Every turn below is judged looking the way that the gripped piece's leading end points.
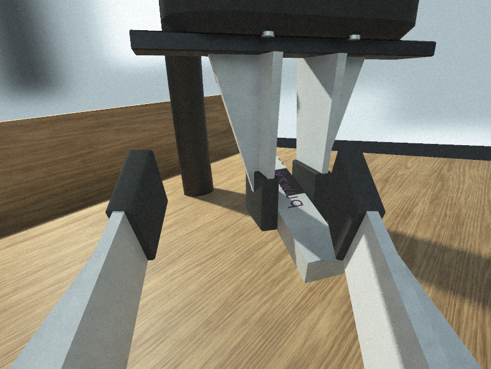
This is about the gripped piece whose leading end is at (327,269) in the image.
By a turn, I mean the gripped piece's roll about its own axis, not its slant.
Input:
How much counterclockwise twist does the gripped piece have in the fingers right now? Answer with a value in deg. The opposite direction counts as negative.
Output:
-5
